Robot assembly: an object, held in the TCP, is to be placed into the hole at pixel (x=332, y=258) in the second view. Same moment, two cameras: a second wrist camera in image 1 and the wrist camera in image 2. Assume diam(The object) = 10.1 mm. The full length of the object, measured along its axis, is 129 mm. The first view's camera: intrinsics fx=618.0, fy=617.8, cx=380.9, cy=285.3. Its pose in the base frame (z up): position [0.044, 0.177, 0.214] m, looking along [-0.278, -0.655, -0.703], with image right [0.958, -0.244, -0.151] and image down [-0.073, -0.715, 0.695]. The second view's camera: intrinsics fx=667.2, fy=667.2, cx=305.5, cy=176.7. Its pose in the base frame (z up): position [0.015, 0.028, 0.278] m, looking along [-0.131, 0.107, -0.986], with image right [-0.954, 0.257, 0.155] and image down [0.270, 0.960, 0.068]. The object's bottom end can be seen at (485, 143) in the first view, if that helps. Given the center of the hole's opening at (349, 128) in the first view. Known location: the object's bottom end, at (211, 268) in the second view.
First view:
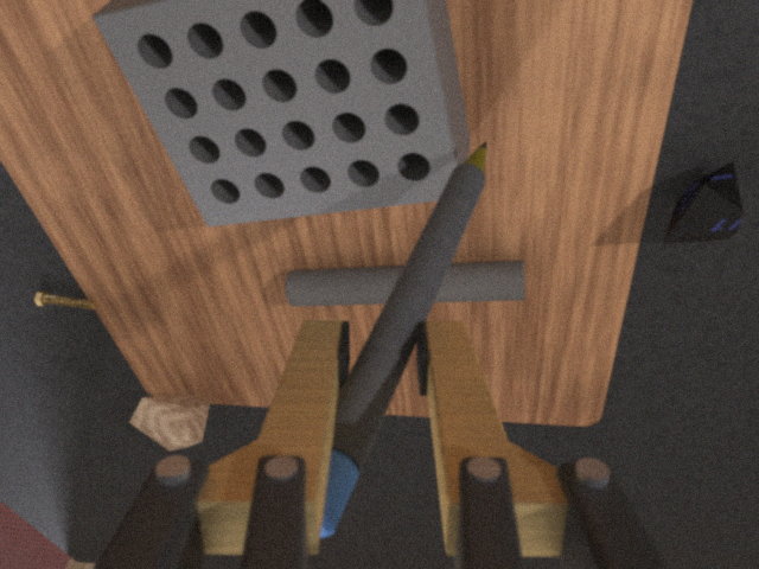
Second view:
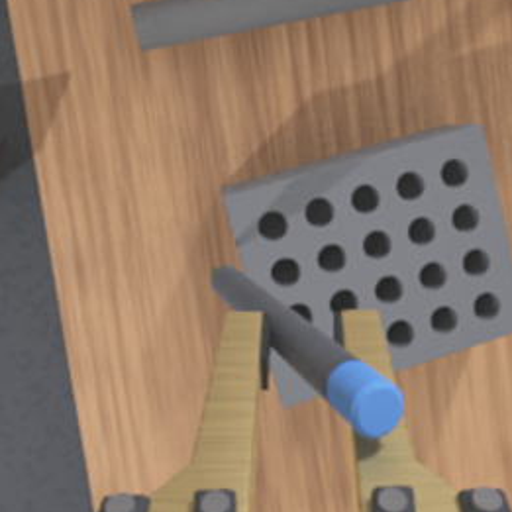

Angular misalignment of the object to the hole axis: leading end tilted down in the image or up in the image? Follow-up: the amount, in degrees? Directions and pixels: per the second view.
0 deg
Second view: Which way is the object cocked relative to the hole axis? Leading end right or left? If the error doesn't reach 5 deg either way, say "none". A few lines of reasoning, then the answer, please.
Leading end at (211, 268)
50 mm back along its center line: (251, 302)
If it were straight, that would be at (214, 305)
The difference has a component of 36.7 px right
At about 3.59 px/mm, that's 36.7 / 3.59 = 10.2 mm
Its tail end leans asin(10.2 / 50) = 12° that way, so its leading end points left
So: Left
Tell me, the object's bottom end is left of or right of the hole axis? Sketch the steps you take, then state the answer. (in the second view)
Leading end at (211, 268), hole at (332, 258)
Gap along the axis ≈ 4.0 mm
Pushed straight in, it lands at (211, 266)
Its miss has a component of 120.3 px left
Scale that way ≈ 2.75 px/mm
Offset = 120.3 / 2.75 = 43.7 mm
So: Left
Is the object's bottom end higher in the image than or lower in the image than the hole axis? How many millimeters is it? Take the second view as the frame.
Lower, 1.5 mm
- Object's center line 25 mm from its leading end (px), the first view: (464, 187)
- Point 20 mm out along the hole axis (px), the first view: (336, 162)
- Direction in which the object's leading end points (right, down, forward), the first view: [0.35, -0.66, 0.67]
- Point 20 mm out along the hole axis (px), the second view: (343, 269)
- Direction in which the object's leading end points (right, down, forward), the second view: [-0.35, -0.06, 0.93]
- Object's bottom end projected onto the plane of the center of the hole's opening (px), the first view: (485, 136)
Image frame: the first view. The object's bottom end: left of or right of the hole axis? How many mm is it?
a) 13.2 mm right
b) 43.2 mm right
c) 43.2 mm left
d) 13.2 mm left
b
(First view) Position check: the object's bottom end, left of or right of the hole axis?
Right
